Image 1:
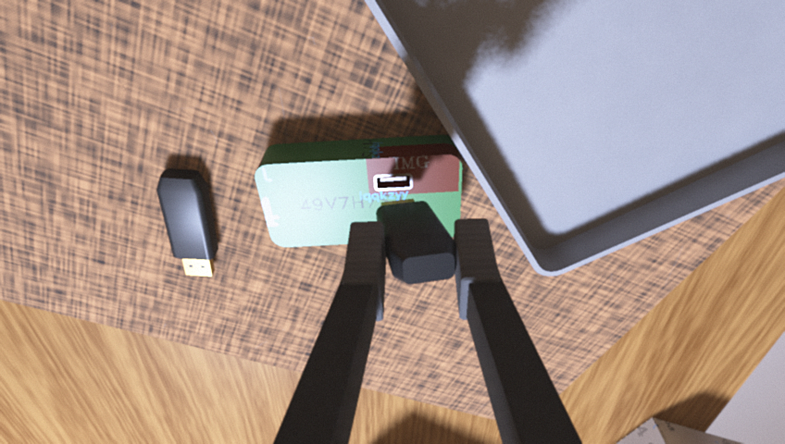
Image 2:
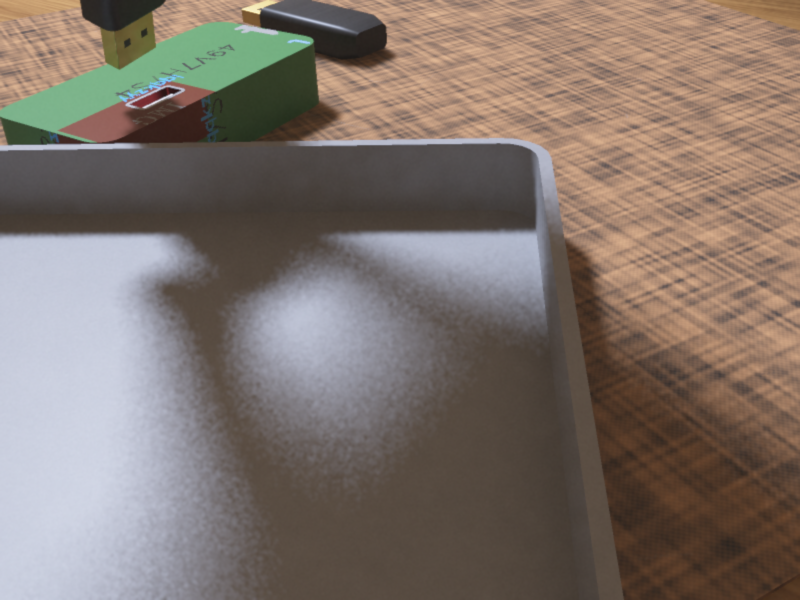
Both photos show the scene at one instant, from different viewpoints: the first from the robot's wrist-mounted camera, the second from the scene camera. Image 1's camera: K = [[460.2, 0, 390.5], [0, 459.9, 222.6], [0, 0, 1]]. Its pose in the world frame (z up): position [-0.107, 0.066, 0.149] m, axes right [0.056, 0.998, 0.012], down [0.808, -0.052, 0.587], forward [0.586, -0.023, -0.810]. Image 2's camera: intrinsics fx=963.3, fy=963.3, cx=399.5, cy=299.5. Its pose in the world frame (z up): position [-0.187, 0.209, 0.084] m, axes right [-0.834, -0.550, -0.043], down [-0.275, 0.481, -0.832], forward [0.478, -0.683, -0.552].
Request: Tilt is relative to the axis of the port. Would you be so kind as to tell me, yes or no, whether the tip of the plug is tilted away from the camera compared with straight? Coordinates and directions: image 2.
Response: Yes
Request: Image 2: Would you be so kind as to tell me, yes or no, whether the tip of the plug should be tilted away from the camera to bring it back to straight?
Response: No
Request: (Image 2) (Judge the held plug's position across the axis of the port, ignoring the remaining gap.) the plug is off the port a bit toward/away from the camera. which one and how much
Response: away, 2.5 mm
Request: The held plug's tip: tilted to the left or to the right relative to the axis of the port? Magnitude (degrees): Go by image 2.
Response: Left, 3°
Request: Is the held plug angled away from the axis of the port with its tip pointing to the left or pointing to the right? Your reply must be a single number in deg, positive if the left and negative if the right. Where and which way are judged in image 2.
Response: +3
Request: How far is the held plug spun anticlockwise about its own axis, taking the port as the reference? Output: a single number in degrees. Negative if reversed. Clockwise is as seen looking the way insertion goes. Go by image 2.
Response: 0
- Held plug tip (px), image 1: [397, 206]
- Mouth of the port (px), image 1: [393, 182]
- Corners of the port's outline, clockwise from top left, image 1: [376, 177], [410, 175], [410, 187], [377, 188]
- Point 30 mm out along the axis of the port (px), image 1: [394, 230]
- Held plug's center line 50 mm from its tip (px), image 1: [426, 264]
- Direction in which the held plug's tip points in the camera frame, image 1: [-0.14, -0.34, 0.93]
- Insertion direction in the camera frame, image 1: [-0.01, -0.59, 0.81]
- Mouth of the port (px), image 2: [155, 97]
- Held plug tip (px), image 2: [131, 55]
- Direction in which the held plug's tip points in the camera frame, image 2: [-0.10, 0.65, 0.75]
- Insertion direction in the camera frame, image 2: [0.04, 0.83, 0.55]
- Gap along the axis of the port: 9.8 mm
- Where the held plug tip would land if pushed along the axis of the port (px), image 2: [139, 96]
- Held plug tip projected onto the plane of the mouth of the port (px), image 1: [397, 191]
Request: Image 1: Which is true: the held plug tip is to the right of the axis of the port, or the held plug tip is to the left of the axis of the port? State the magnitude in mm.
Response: Right, 1.2 mm
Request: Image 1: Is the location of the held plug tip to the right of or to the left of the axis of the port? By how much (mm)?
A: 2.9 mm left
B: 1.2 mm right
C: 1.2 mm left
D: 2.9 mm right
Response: B
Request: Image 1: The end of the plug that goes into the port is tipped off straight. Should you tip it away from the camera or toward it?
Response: toward
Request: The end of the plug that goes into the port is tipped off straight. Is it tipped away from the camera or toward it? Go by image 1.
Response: away
